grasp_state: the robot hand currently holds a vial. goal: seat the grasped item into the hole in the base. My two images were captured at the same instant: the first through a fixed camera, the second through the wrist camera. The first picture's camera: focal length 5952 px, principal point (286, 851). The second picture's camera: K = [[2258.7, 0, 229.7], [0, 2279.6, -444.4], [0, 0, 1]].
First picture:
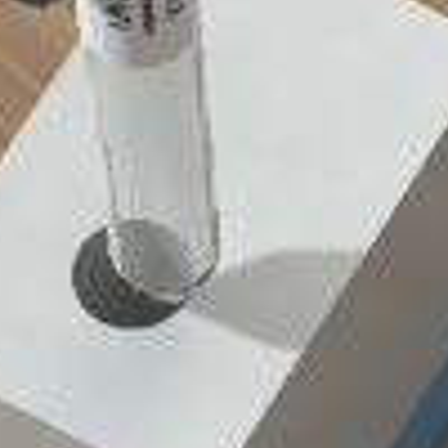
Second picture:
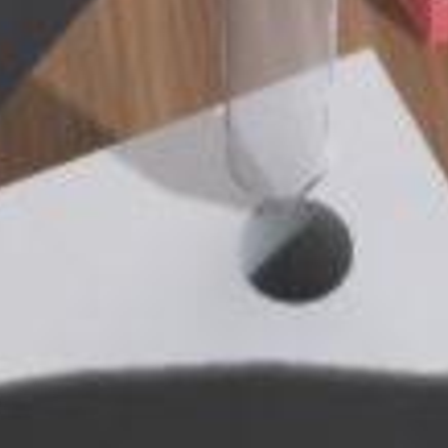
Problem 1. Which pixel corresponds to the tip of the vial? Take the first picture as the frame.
(171, 290)
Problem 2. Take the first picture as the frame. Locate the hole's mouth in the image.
(132, 274)
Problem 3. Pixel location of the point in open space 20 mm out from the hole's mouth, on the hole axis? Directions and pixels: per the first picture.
(119, 174)
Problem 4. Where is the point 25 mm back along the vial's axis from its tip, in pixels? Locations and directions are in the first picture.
(156, 164)
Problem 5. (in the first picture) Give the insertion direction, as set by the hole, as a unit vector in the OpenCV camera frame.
[0.03, 0.35, 0.94]
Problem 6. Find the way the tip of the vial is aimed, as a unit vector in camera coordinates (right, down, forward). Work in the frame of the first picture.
[0.03, 0.35, 0.94]
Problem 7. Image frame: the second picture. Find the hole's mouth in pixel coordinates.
(294, 249)
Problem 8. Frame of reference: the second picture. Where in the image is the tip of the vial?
(278, 204)
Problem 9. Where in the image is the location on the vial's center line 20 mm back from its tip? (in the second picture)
(278, 82)
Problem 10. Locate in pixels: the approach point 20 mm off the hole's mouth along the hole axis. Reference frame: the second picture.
(296, 129)
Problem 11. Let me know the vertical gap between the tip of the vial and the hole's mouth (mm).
1
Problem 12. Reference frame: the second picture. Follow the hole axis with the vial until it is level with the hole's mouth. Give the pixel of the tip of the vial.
(278, 211)
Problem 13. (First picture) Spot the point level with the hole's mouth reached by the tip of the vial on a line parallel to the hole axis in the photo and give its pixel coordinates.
(171, 296)
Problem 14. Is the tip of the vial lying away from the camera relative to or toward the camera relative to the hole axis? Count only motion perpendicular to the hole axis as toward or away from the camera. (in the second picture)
away
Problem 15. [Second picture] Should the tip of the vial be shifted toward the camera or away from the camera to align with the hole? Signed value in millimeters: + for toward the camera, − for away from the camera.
4
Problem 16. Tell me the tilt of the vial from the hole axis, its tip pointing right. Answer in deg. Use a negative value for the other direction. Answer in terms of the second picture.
0
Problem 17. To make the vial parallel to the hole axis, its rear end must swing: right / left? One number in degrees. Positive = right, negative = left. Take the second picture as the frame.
0
